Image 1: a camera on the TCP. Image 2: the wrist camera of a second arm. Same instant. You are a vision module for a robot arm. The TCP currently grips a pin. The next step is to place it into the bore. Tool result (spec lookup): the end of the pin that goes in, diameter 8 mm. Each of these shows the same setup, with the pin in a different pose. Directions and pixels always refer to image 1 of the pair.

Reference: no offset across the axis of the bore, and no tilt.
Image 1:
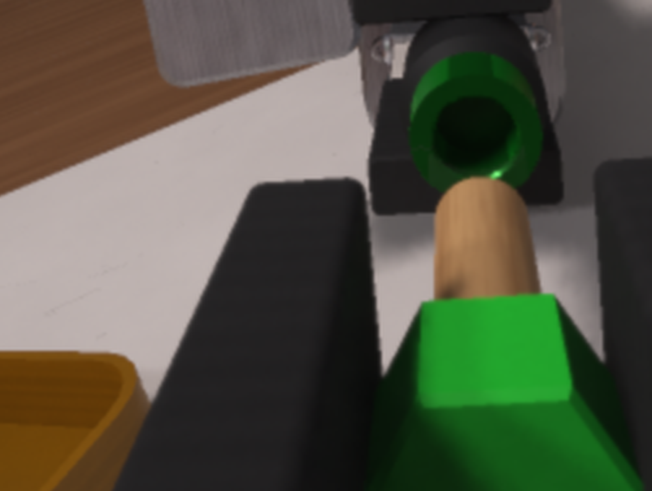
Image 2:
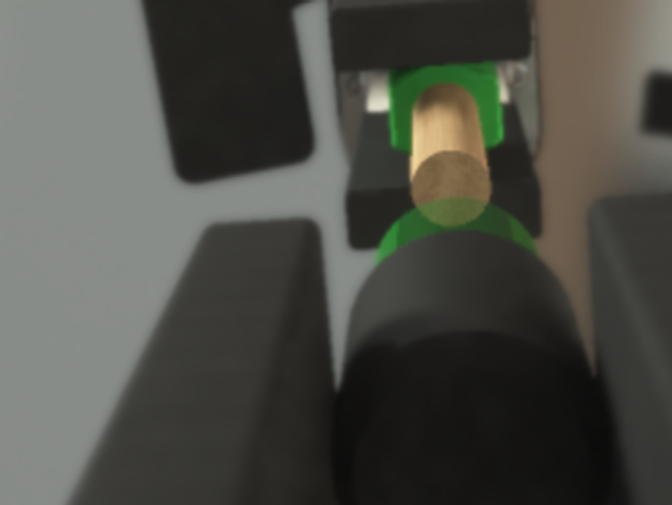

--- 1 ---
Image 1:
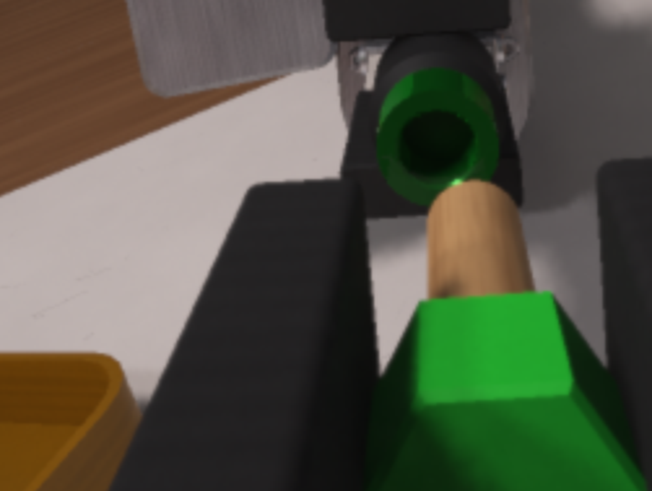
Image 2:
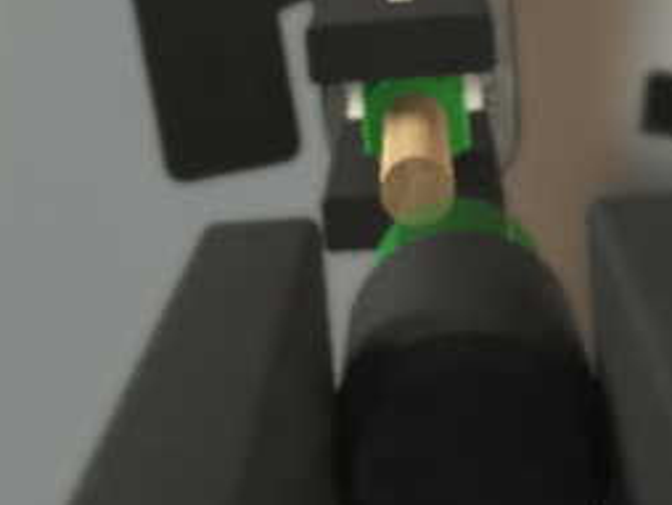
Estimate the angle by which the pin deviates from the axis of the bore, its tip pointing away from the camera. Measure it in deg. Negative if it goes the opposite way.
0.8
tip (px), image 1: [473, 225]
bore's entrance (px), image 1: [437, 149]

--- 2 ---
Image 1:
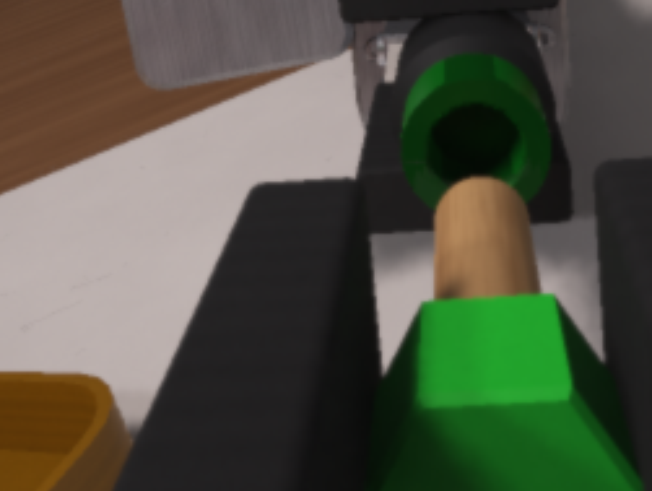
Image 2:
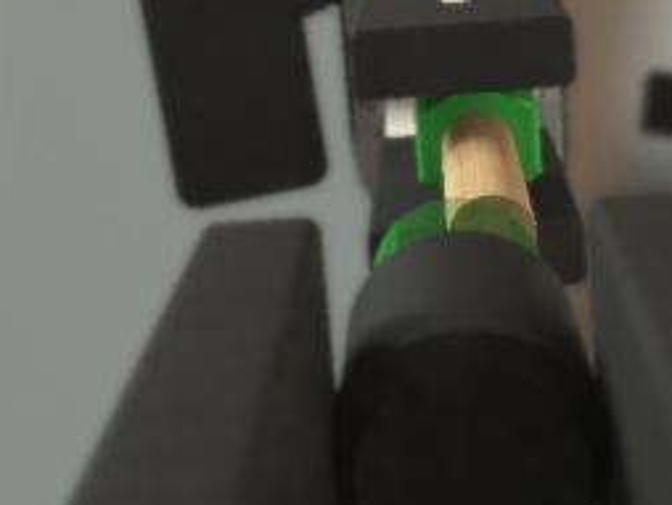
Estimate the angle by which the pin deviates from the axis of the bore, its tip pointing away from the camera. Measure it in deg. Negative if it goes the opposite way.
0.0
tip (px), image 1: [481, 221]
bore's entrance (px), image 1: [475, 151]
